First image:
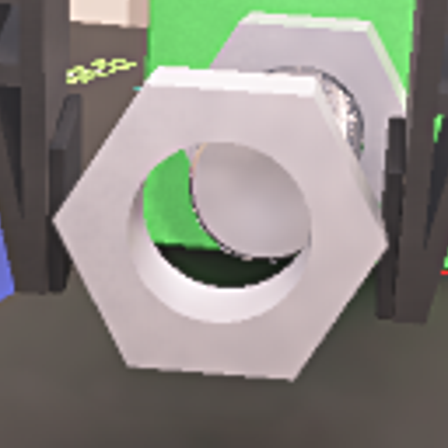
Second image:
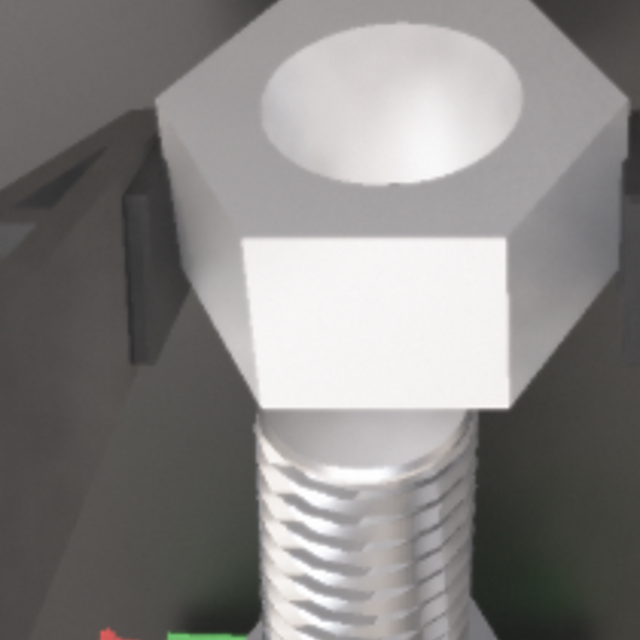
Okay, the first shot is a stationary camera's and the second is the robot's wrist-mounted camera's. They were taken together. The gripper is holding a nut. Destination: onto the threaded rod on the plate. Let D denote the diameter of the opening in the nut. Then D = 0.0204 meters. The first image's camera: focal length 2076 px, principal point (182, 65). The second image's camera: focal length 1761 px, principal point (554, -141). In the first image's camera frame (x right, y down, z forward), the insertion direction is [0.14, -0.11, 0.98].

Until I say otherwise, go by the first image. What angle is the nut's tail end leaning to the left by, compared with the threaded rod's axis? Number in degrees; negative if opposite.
-3
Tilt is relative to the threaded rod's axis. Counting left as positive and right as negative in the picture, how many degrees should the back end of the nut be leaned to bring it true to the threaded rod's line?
3°
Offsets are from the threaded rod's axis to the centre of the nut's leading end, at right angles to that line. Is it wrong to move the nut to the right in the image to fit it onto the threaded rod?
No
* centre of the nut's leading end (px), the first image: (228, 204)
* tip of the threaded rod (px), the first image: (264, 187)
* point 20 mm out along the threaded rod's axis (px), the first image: (247, 216)
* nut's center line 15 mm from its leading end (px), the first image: (220, 229)
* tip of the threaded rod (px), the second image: (366, 387)
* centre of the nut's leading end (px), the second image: (401, 263)
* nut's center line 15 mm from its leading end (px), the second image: (393, 119)
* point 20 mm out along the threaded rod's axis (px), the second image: (367, 211)
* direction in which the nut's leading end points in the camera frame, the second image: [0.00, 0.87, 0.50]
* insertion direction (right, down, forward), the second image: [-0.05, 0.87, 0.49]
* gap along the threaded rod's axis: 14.7 mm
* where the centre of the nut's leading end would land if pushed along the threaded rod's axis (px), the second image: (399, 390)
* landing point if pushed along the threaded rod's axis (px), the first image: (242, 183)
